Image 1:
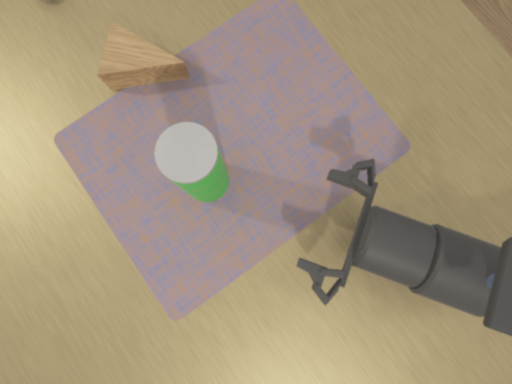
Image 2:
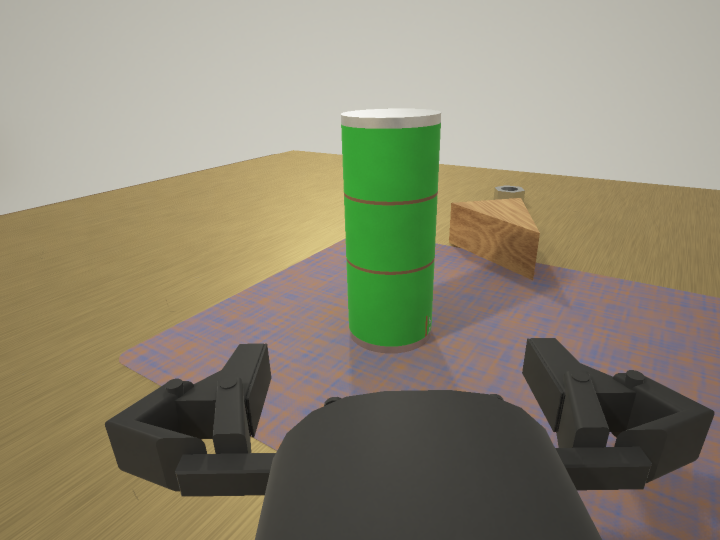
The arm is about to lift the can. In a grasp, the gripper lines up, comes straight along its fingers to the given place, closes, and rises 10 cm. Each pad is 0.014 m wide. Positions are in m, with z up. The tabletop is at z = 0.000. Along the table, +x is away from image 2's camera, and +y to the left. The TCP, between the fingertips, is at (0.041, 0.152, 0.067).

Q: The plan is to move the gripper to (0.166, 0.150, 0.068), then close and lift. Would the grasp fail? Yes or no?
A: No

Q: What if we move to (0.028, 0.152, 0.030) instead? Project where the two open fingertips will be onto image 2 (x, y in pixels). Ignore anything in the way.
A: (273, 476) and (524, 471)

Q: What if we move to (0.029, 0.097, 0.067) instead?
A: (440, 379) and (717, 374)

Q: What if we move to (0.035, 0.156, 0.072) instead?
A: (249, 359) and (518, 354)

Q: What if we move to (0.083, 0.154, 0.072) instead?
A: (282, 291) and (487, 287)
